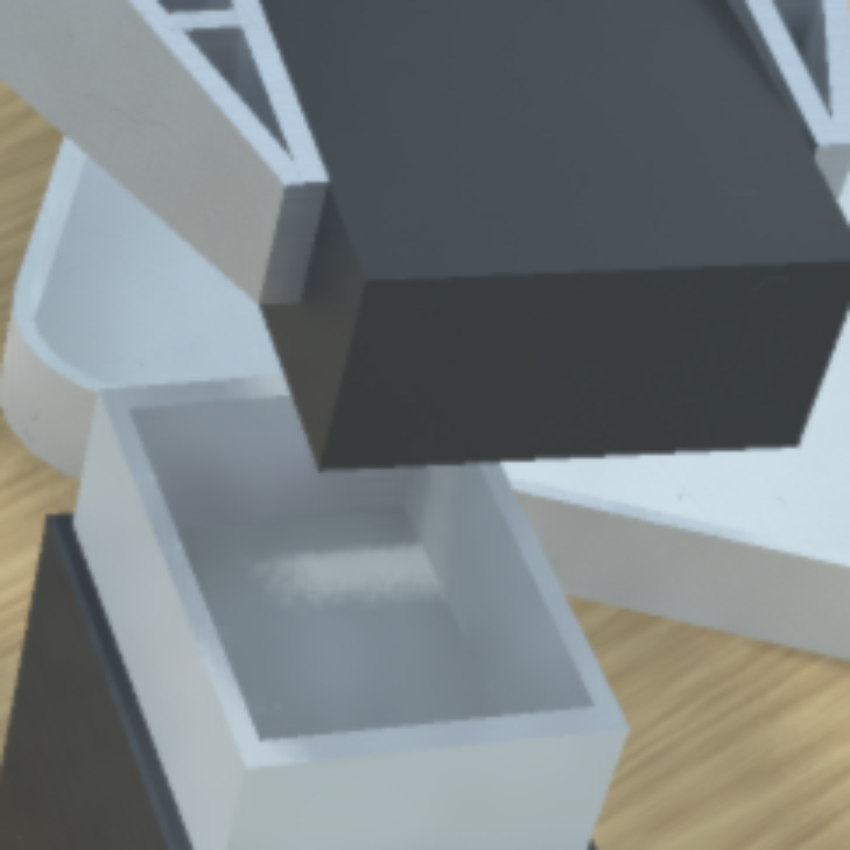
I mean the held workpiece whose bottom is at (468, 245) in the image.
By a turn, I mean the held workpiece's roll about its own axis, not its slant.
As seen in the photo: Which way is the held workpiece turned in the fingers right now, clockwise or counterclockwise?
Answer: clockwise

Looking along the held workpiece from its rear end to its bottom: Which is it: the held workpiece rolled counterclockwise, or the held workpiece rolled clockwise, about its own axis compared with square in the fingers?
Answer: clockwise
